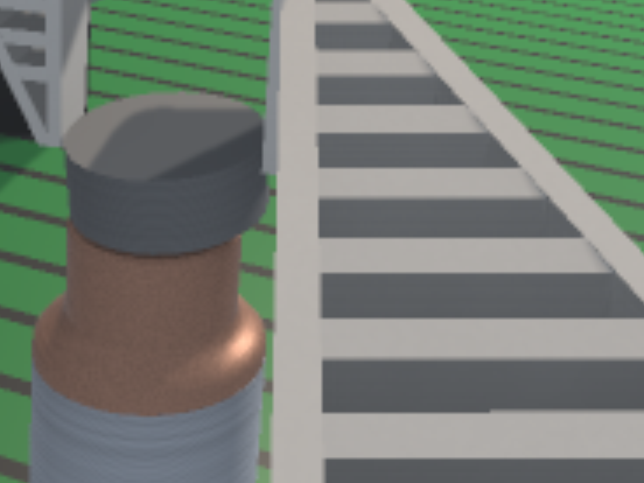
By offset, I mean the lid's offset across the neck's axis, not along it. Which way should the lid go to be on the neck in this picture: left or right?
left
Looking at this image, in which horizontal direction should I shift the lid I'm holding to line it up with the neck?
To the left.
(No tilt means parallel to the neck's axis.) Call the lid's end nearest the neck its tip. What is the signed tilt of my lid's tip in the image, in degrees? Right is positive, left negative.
5°
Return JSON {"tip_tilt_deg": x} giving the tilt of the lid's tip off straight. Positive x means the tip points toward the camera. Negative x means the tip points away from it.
{"tip_tilt_deg": -4}
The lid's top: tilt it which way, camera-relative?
Away from the camera.
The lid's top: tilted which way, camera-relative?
Toward the camera.
